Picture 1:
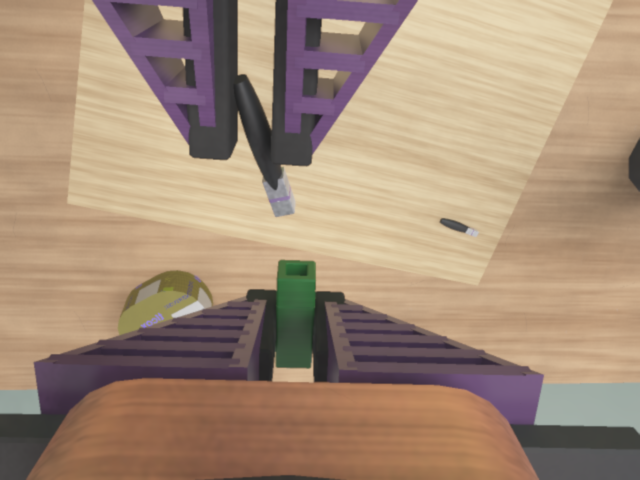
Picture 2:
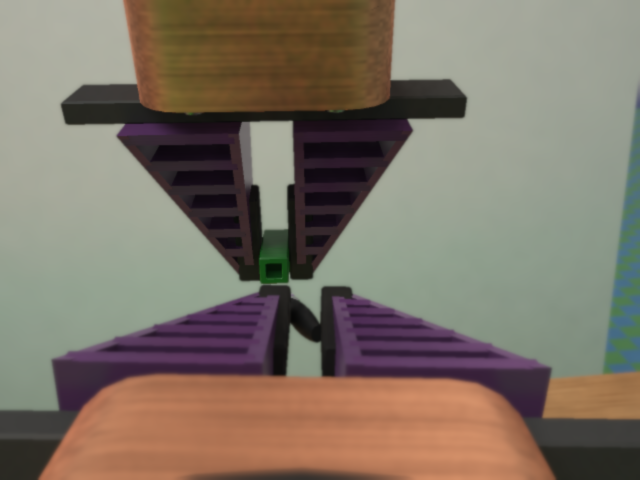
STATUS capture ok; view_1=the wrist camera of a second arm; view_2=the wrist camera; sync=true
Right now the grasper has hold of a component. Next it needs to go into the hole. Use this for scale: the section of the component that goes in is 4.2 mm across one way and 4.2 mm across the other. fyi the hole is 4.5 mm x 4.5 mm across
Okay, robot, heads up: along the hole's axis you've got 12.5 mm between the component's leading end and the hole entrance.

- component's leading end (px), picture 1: (285, 209)
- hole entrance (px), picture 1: (296, 269)
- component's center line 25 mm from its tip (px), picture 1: (246, 98)
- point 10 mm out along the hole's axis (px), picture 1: (298, 227)
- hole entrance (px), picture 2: (274, 271)
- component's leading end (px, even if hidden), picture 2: (282, 299)
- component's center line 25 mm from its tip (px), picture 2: (311, 328)
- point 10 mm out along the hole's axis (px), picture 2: (272, 286)
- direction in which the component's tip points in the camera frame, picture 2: [-0.32, -0.16, 0.93]
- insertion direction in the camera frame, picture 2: [-0.04, -0.35, 0.94]
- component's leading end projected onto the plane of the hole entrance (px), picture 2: (283, 279)
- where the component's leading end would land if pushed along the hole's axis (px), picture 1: (284, 262)

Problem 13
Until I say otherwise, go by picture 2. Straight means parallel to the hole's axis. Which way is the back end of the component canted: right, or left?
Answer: It's canted right.

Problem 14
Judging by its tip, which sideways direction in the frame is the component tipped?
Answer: Left

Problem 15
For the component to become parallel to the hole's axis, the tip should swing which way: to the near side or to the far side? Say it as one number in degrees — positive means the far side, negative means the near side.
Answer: -12

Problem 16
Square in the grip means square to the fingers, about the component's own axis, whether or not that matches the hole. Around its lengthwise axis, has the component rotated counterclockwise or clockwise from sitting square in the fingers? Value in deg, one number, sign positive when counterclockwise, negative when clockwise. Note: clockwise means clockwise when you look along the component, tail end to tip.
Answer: 2

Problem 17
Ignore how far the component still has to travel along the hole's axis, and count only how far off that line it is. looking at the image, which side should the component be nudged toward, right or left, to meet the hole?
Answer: left

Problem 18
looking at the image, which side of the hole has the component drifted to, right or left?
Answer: right

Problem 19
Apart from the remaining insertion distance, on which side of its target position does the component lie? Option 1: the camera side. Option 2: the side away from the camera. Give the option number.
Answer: 2

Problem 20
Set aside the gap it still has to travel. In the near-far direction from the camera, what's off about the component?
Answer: It's too far from the camera.
